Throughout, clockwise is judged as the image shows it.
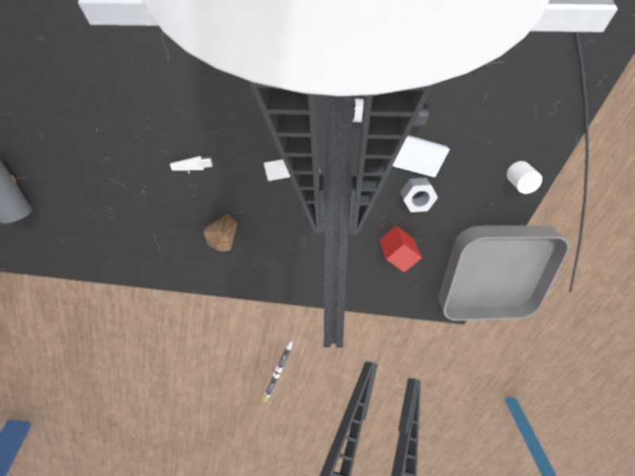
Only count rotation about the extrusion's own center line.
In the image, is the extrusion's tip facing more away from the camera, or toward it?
away
